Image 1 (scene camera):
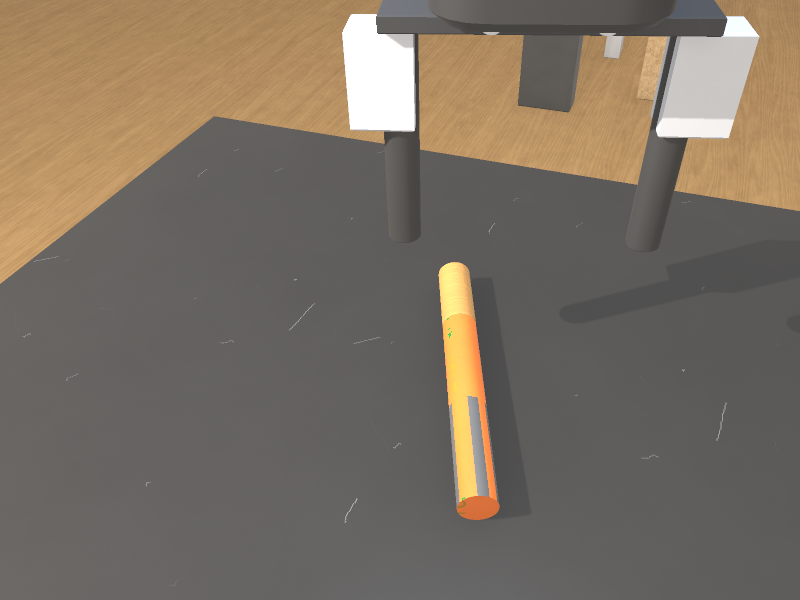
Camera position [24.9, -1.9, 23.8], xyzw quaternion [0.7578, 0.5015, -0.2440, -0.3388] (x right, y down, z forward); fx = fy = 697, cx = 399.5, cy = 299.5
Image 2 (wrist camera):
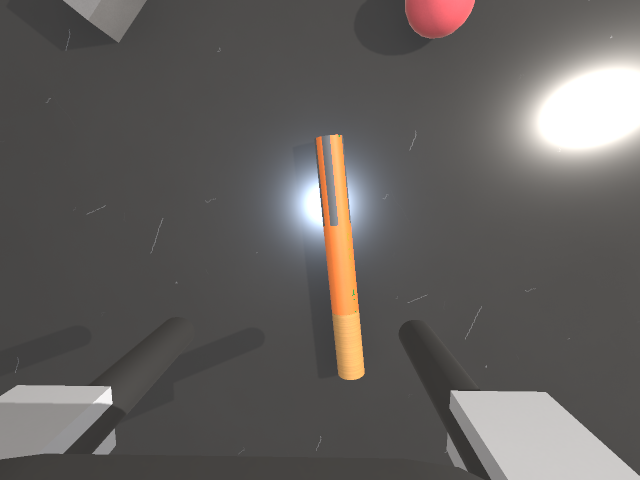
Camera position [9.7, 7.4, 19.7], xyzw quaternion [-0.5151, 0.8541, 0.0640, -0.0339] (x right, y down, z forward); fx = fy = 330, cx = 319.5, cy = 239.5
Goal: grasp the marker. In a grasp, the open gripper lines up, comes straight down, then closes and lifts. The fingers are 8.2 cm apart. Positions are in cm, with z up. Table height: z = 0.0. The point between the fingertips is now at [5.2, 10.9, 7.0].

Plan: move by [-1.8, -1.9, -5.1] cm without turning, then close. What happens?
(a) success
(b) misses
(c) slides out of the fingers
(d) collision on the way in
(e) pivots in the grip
b

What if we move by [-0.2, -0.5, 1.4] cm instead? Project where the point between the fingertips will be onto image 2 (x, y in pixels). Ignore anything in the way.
[308, 346]

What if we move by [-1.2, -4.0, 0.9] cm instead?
[403, 321]

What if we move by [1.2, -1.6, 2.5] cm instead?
[316, 310]

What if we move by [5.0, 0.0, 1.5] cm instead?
[223, 227]

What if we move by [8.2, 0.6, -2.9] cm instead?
[205, 162]

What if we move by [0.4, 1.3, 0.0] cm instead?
[264, 338]

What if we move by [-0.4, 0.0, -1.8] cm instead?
[303, 322]

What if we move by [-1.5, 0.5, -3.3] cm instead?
[307, 333]
